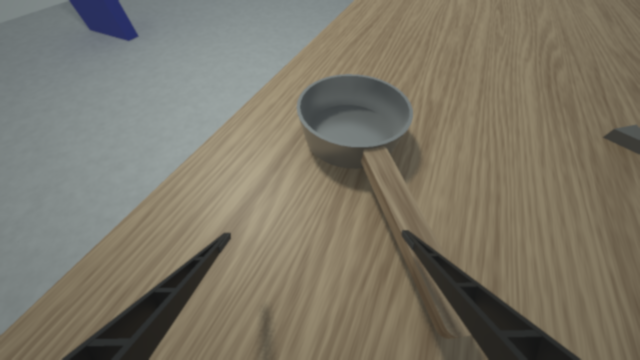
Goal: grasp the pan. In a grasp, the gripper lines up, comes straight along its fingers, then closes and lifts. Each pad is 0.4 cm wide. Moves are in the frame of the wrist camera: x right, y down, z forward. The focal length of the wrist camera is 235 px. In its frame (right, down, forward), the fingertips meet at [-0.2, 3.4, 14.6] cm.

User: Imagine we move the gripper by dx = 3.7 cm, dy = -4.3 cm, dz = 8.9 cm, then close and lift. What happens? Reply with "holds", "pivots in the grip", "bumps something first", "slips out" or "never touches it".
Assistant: holds

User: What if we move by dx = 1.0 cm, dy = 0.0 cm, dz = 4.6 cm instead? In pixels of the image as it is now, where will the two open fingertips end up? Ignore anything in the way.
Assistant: [264, 222] and [394, 220]

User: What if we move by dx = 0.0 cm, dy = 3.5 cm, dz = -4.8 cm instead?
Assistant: [187, 346] and [441, 341]
